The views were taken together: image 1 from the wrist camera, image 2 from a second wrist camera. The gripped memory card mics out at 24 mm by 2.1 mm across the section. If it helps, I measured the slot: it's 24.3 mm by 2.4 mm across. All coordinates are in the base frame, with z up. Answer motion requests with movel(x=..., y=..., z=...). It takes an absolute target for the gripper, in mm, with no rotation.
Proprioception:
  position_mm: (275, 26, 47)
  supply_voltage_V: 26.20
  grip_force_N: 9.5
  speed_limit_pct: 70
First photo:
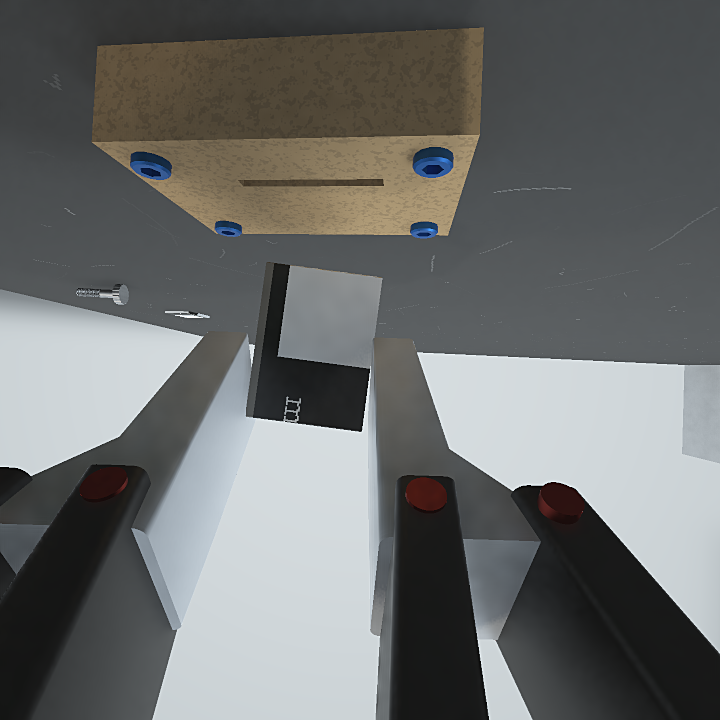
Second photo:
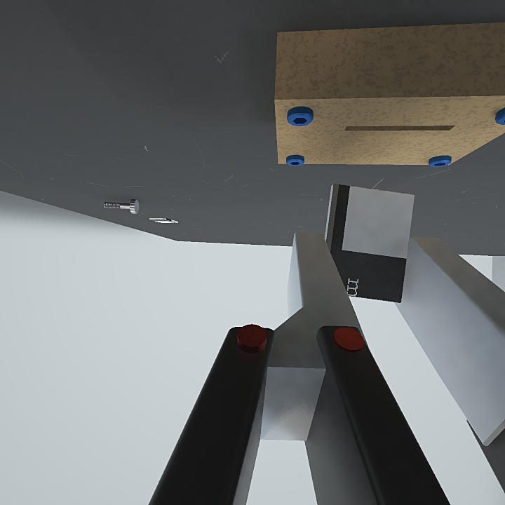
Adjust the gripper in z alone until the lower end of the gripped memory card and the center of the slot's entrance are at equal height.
movel(x=275, y=26, z=36)
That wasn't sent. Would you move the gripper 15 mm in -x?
movel(x=260, y=26, z=47)
